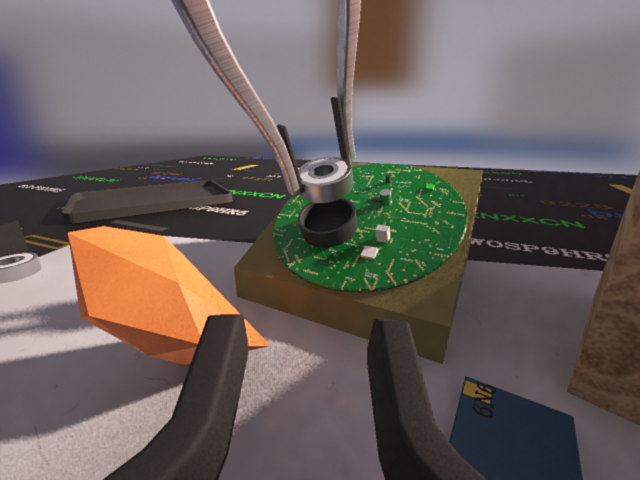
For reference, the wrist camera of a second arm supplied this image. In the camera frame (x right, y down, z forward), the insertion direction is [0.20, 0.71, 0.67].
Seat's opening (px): (326, 213)
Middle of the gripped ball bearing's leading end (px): (326, 186)
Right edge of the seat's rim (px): (351, 207)
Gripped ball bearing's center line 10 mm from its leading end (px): (323, 171)
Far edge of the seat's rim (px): (322, 199)
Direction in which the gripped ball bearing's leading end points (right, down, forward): [0.18, 0.73, 0.66]
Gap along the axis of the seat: 18.3 mm
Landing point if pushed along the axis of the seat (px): (332, 211)
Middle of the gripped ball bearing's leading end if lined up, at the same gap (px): (319, 188)
